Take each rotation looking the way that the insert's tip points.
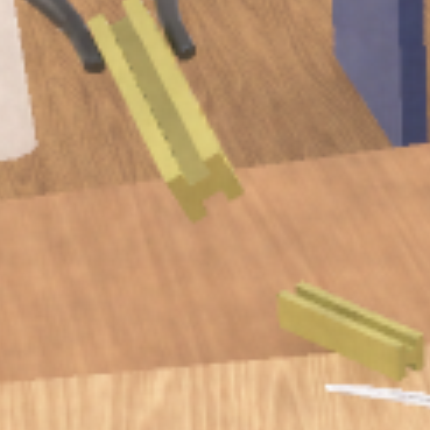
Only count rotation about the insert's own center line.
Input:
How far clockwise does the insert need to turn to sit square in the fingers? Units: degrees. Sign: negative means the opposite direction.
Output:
-27
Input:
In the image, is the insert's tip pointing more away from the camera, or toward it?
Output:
Toward
